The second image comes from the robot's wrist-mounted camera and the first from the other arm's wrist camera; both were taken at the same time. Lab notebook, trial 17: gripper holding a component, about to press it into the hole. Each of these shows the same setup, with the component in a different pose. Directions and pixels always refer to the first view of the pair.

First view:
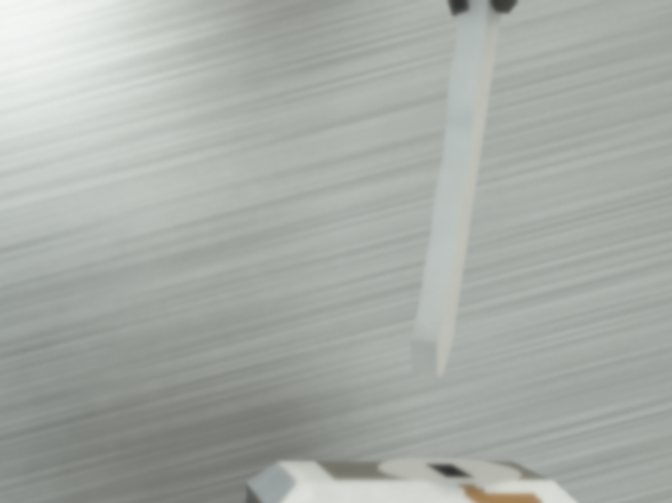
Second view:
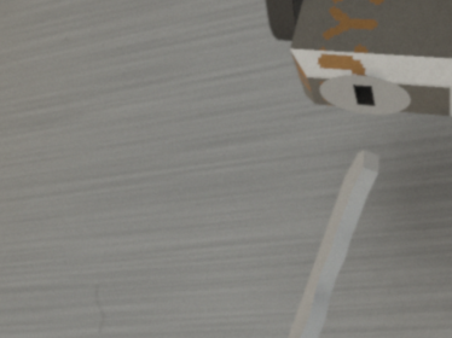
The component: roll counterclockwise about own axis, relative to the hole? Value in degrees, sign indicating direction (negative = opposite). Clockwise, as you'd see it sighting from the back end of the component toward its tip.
-29
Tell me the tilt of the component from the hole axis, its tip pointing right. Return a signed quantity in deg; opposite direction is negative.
-4
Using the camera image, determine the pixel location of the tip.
[427, 374]
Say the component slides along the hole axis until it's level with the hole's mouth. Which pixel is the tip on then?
[420, 471]
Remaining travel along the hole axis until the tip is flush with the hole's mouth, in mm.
9 mm

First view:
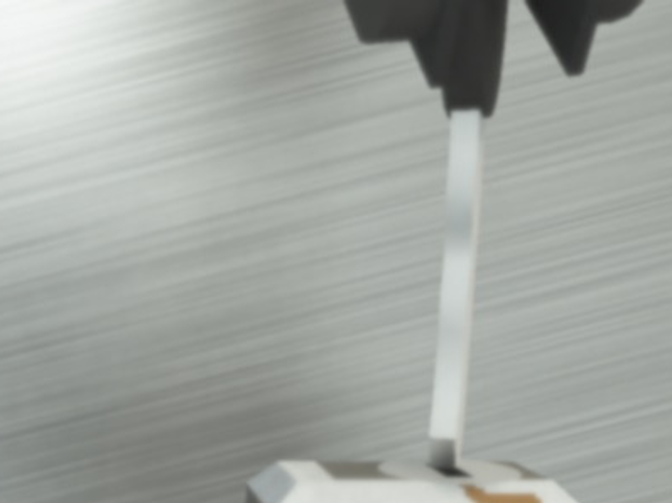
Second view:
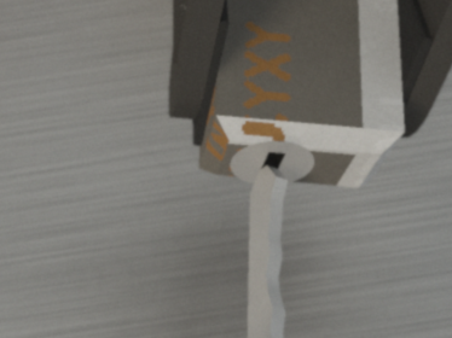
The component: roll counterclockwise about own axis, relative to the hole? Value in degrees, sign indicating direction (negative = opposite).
-24
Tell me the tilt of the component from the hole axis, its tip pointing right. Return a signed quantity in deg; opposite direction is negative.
0
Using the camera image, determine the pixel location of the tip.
[444, 466]
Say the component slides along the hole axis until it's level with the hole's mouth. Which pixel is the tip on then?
[444, 467]
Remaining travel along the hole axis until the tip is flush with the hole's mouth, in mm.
0 mm

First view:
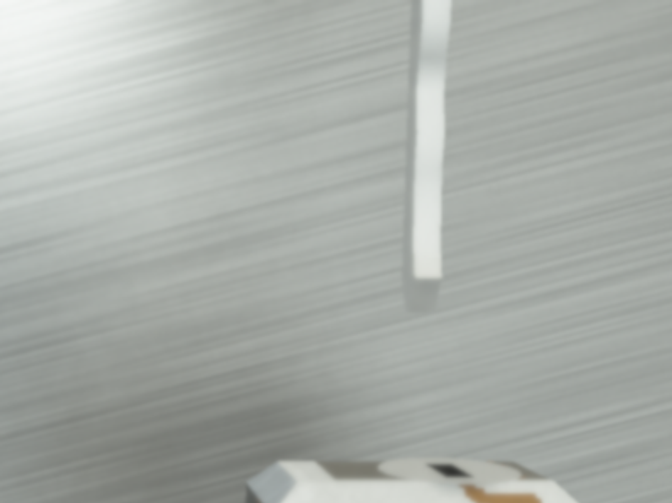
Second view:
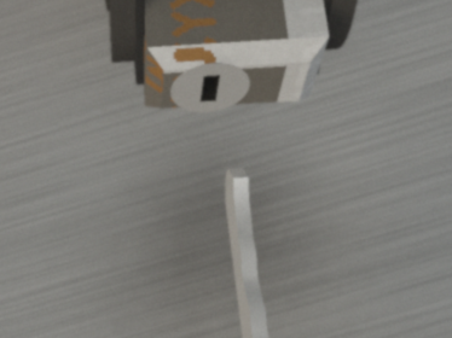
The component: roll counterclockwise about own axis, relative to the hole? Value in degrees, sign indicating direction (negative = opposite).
-5
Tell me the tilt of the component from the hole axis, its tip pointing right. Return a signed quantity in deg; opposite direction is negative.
+2
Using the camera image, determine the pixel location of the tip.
[419, 311]
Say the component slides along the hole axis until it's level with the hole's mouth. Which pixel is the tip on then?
[409, 466]
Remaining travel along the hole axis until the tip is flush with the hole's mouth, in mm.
14 mm
